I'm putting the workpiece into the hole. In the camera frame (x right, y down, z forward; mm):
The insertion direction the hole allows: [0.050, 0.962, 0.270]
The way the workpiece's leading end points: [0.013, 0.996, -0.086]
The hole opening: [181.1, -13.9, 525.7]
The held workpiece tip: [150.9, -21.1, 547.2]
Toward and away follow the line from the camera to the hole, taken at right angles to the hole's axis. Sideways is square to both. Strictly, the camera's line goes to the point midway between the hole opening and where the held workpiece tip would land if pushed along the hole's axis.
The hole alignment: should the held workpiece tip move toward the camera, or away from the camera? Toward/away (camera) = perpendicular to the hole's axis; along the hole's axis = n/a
Toward

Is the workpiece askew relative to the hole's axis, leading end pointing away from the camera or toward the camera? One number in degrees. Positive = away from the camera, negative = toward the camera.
-20

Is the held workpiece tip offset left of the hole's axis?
Yes

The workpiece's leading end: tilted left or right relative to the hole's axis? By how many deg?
Right, 4°
